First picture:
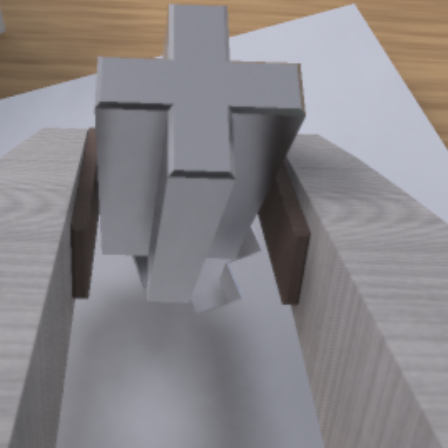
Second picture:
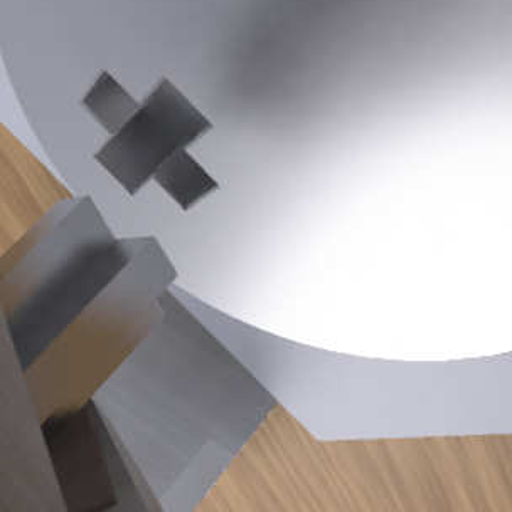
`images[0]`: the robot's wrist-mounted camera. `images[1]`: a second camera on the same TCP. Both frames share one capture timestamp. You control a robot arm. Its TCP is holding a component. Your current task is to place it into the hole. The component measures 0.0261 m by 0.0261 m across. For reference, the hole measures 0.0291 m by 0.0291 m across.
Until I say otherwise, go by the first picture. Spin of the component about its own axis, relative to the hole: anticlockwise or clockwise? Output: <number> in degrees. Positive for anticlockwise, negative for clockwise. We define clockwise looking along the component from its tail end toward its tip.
-20.4
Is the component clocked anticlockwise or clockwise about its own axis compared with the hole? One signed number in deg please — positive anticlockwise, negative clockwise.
-20.4
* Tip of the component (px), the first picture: [168, 238]
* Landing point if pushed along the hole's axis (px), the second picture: [194, 171]
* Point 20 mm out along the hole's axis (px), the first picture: [205, 214]
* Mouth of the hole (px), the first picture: [196, 247]
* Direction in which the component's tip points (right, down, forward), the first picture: [-0.02, 0.45, 0.89]
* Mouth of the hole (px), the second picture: [146, 142]
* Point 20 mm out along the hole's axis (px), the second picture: [78, 210]
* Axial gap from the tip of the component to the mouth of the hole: 23.6 mm
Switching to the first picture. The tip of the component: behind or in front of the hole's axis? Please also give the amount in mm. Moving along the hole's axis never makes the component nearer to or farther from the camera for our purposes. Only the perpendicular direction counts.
In front, 8.7 mm
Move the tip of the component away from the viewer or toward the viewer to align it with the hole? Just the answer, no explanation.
Away
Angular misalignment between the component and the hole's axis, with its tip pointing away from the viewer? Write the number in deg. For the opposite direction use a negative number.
0.4
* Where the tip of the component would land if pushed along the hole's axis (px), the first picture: [162, 275]
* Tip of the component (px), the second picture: [114, 256]
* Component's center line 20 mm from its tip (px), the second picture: [39, 334]
